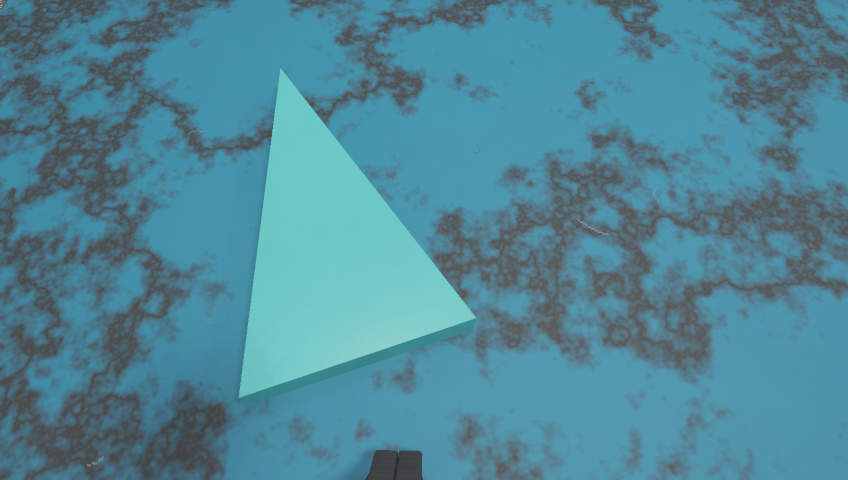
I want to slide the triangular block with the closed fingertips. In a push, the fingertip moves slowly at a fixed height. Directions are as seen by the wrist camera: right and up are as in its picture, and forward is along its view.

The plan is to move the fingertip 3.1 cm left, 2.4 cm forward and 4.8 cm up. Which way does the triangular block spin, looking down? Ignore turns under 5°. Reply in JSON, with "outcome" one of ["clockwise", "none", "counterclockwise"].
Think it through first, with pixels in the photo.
The push goes from (398, 462) to (311, 292).
In the photo, it goes mostly up.
The center of mass is at (332, 248).
The push's line passes left of the center of mass.
Pushing up, left of the center of mass, turns it clockwise.
Answer: {"outcome": "clockwise"}

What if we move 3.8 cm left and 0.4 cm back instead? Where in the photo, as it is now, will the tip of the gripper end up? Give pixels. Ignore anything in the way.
(266, 468)

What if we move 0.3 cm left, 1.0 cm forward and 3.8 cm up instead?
(391, 326)
